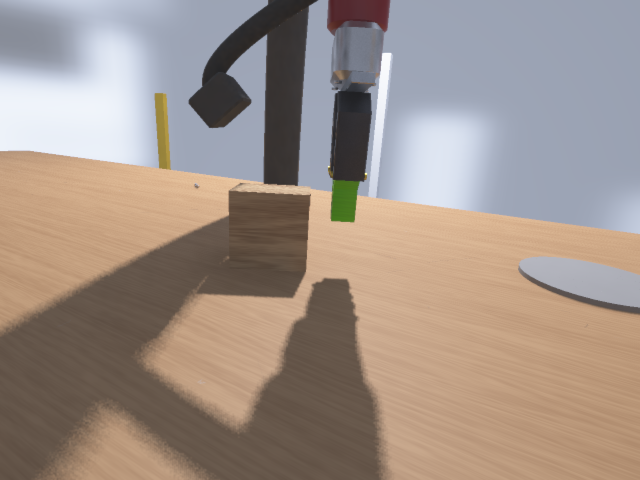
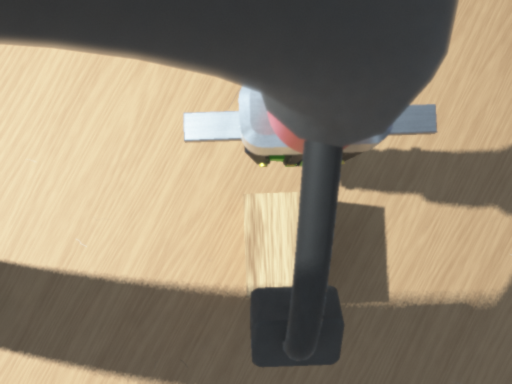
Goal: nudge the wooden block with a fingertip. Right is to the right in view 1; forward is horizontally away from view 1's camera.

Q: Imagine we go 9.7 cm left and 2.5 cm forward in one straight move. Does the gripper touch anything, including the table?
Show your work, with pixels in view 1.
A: Path of the gripper's tip: [342, 219] to [224, 206]
Height above the table: 4.0 cm to 4.0 cm
After 1.6 cm, a finger hits the wooden block at [309, 194].
Answer: Yes
